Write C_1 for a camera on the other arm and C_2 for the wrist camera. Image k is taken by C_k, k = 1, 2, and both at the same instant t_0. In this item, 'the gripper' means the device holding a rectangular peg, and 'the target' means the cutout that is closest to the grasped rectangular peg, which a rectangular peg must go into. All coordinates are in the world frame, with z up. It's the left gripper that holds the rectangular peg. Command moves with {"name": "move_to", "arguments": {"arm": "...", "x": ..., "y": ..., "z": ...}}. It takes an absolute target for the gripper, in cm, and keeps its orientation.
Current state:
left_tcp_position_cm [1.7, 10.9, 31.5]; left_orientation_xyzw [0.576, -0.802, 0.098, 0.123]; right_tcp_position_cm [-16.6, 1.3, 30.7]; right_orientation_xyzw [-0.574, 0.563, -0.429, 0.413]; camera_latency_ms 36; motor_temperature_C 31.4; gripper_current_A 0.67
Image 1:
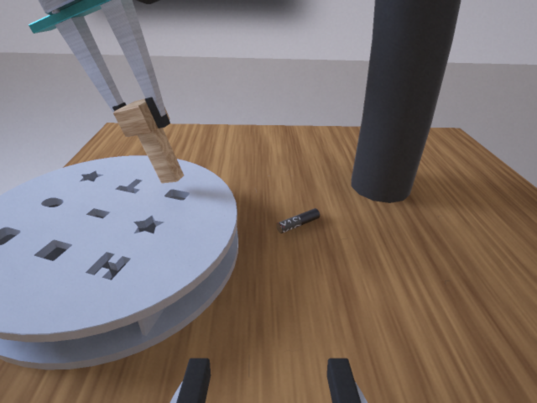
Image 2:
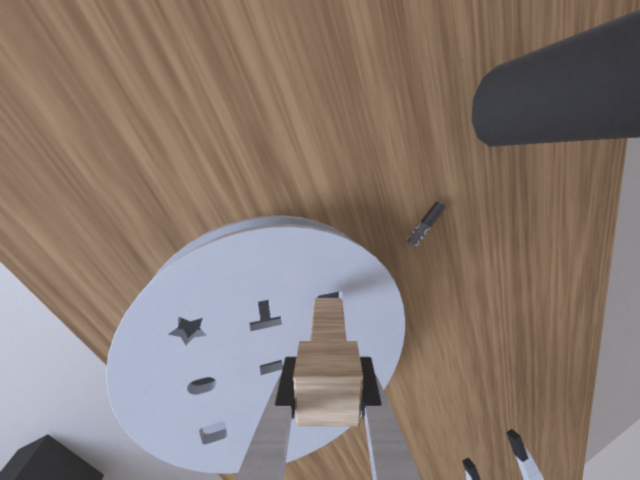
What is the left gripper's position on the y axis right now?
10.9 cm
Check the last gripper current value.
0.67 A
